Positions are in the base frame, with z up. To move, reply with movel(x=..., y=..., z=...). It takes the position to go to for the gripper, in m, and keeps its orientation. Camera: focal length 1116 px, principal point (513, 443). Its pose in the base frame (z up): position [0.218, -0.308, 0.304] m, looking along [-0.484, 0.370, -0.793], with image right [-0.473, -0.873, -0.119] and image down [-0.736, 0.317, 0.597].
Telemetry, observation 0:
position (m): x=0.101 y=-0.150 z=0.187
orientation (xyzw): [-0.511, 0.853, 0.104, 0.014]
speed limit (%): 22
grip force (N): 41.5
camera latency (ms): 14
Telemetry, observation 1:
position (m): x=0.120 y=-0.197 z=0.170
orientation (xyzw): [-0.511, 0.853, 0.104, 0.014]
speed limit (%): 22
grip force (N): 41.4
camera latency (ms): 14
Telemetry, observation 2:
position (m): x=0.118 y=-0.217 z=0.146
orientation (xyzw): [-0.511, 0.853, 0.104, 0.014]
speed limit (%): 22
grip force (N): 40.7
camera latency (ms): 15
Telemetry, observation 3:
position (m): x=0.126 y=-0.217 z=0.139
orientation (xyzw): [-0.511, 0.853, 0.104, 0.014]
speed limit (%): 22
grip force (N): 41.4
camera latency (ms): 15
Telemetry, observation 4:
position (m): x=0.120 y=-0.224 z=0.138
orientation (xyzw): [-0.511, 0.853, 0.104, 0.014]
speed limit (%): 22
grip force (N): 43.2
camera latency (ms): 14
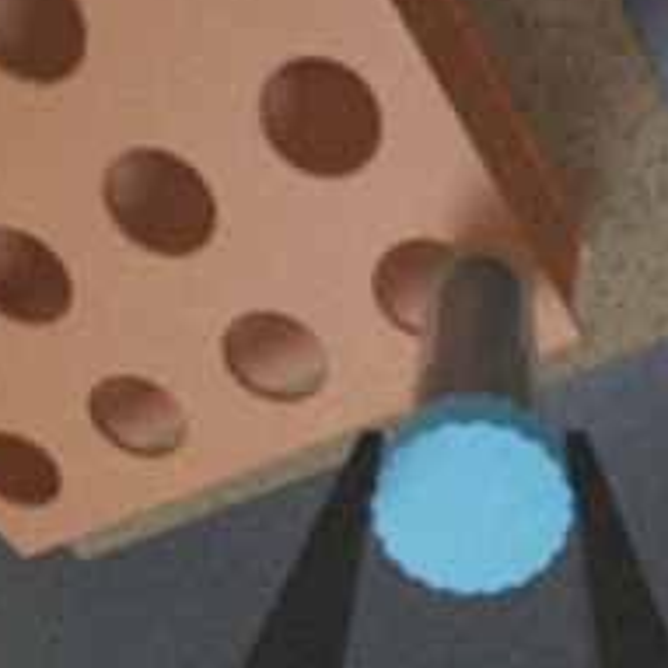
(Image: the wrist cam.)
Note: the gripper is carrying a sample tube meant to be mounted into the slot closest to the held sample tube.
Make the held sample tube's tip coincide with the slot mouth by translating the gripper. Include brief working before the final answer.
Now at x=0.120 y=-0.224 z=0.138
Move by x=0.005 y=0.013 z=-0.004
x: 0.120 + 0.005 = 0.125
y: -0.224 + 0.013 = -0.211
z: 0.138 - 0.004 = 0.134
Answer: movel(x=0.125, y=-0.211, z=0.134)
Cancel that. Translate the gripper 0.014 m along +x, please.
movel(x=0.134, y=-0.224, z=0.138)
